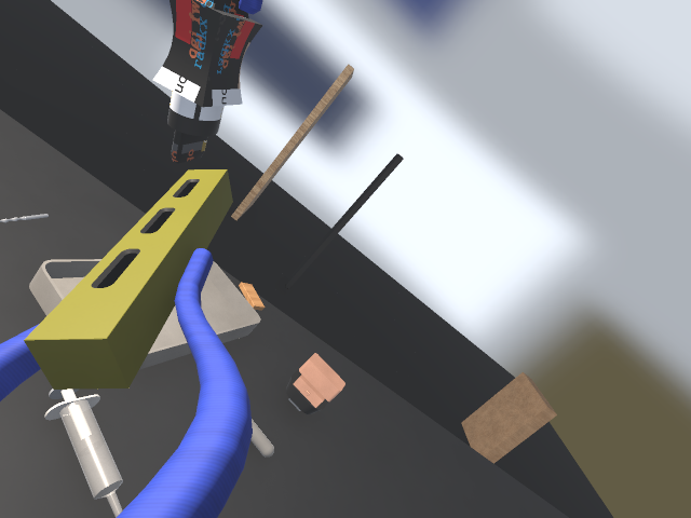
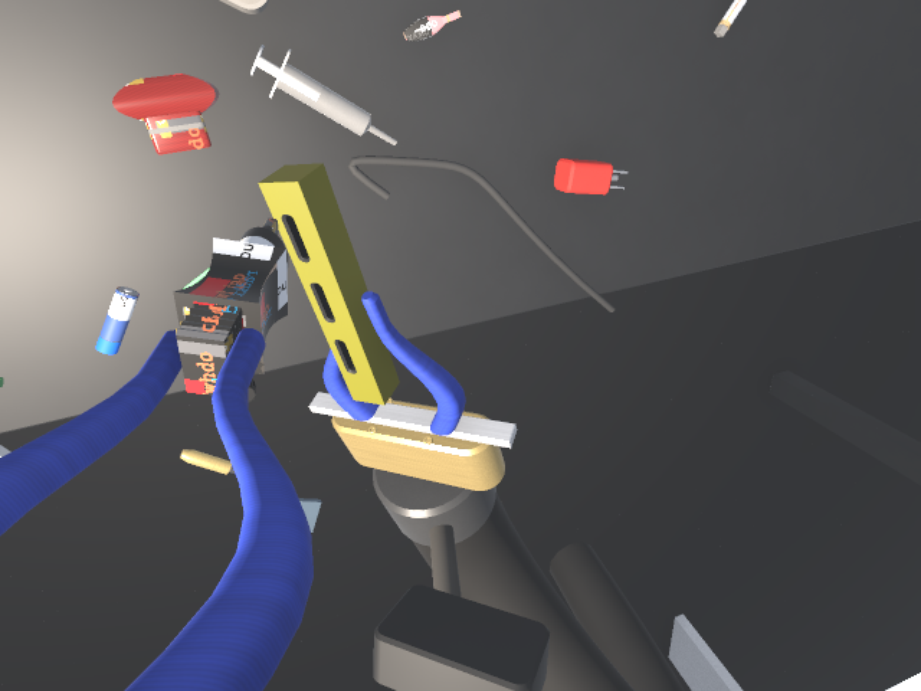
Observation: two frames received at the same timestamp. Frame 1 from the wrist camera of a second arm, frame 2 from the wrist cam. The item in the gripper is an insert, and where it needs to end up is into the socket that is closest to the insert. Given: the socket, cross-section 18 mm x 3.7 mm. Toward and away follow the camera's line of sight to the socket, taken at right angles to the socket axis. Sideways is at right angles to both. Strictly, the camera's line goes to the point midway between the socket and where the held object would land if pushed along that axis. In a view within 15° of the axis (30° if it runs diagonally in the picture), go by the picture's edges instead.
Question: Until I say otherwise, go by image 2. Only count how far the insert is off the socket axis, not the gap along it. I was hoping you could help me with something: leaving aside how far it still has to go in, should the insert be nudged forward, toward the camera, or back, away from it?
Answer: back

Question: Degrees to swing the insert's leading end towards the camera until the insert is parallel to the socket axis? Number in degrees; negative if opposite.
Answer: 20.1

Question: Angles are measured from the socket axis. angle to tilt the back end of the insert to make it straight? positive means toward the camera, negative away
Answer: -20.1°

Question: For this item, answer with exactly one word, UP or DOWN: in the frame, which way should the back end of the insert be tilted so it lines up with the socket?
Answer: UP

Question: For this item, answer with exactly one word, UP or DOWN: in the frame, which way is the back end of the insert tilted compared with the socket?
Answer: DOWN

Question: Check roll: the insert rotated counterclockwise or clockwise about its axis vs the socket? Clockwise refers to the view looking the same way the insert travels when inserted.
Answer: Clockwise

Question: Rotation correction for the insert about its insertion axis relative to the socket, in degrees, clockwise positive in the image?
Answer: -21.3

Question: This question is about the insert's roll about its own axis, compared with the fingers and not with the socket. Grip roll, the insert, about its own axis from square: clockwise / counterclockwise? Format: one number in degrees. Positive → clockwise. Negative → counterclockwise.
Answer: 10.4

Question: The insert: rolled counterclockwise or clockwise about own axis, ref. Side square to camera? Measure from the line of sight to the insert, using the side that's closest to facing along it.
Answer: Counterclockwise

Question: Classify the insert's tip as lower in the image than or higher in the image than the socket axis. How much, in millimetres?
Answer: Higher, 5.0 mm

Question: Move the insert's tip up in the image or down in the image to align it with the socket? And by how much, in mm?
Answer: Down, 5.0 mm
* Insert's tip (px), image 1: x=187, y=158
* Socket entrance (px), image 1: x=186, y=187
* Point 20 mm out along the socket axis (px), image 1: x=175, y=137
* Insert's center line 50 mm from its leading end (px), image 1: x=214, y=26
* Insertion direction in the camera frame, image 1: [0.00, 0.85, 0.53]
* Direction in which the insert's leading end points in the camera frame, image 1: [-0.39, 0.78, 0.49]
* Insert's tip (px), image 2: x=274, y=238
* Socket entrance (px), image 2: x=296, y=239
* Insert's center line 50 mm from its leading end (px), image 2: x=228, y=322
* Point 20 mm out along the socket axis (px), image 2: x=262, y=267
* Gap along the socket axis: 10.0 mm
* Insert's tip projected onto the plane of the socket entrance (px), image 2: x=290, y=224
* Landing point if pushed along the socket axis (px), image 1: x=192, y=182

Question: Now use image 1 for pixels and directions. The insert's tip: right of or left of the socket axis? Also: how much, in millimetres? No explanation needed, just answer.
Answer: Right, 2.6 mm

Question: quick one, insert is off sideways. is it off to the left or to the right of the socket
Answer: to the right
